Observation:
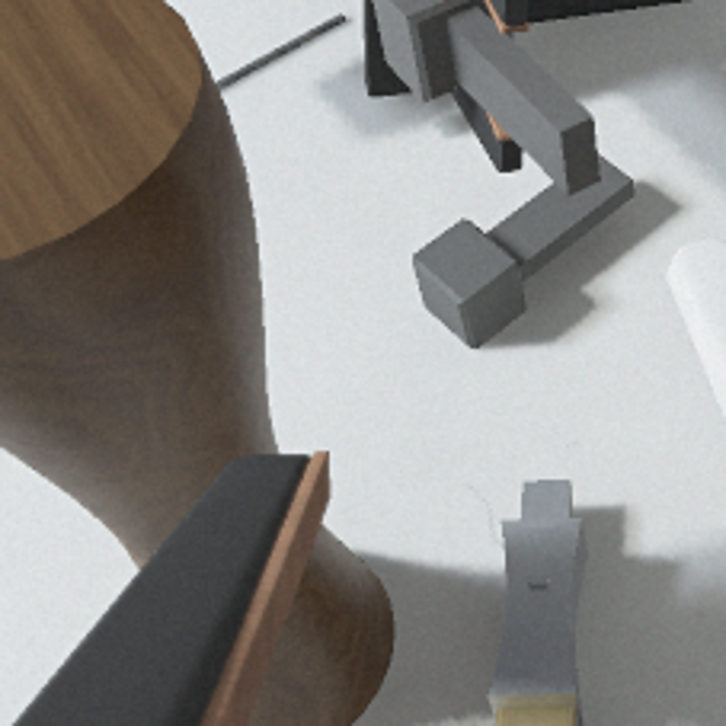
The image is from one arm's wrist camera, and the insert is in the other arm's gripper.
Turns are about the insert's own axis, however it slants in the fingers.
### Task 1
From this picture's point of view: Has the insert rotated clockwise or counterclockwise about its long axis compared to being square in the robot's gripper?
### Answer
Counterclockwise
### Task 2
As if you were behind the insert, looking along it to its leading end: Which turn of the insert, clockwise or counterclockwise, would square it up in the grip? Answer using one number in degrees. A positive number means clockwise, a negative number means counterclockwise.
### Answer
-10
